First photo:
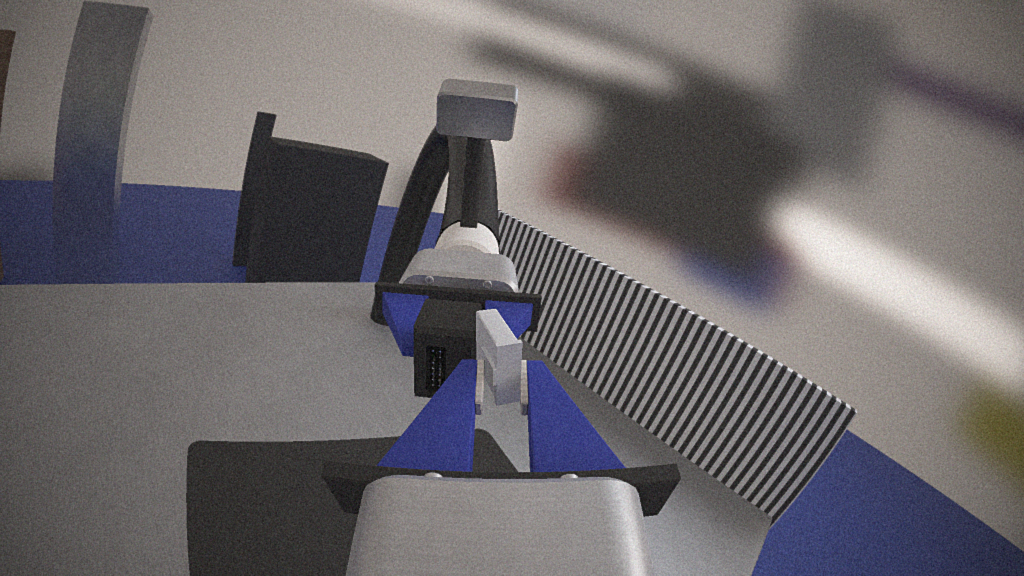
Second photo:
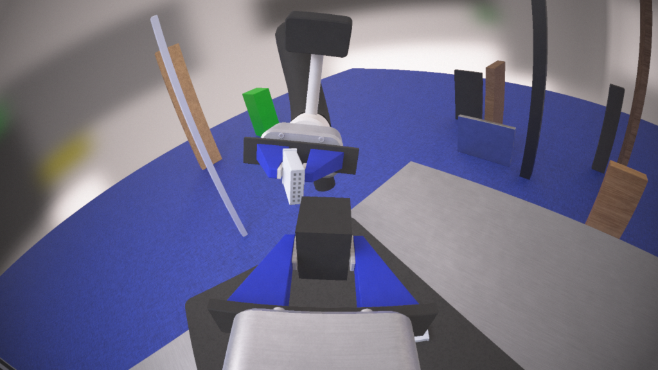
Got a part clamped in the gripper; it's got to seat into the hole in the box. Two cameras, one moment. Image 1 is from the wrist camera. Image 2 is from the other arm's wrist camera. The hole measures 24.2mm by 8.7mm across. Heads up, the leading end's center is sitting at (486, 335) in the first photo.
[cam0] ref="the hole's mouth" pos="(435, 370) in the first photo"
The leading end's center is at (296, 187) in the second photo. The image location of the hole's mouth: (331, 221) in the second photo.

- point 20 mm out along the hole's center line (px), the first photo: (428, 397)
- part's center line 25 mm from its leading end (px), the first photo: (505, 369)
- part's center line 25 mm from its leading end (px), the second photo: (289, 168)
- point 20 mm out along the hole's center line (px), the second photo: (331, 202)
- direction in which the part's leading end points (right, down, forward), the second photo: [0.29, 0.51, -0.81]
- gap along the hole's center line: 4 mm
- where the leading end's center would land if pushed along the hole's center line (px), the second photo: (296, 191)
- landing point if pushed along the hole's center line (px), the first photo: (486, 331)
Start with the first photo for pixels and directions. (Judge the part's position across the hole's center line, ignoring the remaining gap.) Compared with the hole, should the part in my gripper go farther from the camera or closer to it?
It should go farther from the camera.
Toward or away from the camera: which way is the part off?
Toward the camera
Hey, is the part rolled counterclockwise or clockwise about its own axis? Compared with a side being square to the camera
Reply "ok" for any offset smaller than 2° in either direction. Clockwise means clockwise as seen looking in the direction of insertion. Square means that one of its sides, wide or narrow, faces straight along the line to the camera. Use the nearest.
clockwise
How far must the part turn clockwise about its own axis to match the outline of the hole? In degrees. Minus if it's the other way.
5
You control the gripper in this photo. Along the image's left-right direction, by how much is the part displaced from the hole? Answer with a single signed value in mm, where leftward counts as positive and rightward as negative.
-18 mm
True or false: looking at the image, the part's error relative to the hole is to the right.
True
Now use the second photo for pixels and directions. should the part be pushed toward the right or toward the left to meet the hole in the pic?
toward the right
